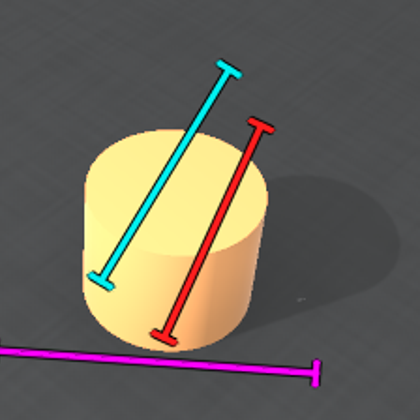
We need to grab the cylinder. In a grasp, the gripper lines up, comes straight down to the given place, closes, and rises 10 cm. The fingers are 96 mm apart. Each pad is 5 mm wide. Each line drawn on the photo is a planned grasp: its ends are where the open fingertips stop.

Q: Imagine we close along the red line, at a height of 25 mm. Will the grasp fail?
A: No.
